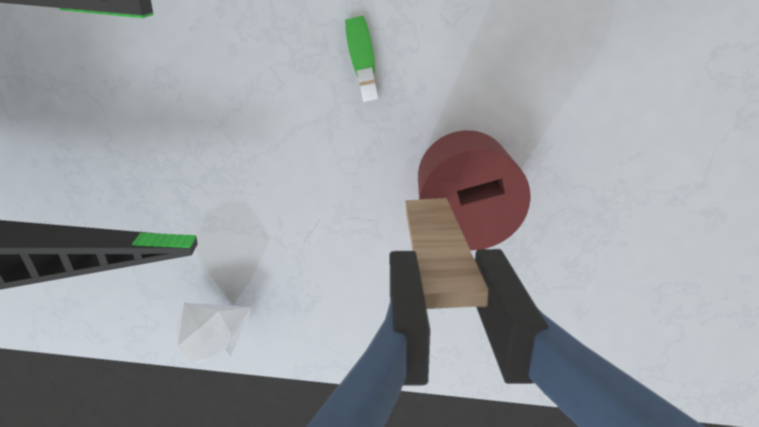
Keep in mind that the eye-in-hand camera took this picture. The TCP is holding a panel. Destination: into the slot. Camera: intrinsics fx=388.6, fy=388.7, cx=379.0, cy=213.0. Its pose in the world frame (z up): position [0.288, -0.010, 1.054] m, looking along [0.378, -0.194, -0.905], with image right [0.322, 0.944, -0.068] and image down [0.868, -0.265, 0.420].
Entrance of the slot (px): (481, 192)
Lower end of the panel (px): (425, 204)
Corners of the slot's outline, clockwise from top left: (456, 191), (502, 178), (505, 193), (460, 205)
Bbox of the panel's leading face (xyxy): [405, 197, 446, 211]
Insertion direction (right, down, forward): [0.07, -0.42, 0.91]
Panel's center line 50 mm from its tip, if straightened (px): (432, 268)
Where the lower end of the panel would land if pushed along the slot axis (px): (425, 199)
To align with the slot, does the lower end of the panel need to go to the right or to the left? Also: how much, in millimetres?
Right, 24.0 mm
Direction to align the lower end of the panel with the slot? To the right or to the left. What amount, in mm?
Right, 24.0 mm
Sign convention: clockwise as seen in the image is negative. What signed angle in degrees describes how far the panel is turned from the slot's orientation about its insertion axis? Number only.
-15.3
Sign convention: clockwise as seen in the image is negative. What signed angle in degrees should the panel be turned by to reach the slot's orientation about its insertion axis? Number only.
15.3
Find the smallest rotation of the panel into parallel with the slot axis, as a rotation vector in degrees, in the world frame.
[4, 0, 0]
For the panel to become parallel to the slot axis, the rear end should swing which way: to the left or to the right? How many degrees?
Left, 4.4 deg
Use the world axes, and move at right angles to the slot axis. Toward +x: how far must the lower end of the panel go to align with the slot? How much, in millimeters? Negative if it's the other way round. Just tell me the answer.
3.8
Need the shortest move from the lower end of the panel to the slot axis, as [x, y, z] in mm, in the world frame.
[3.8, 24.0, 0.0]
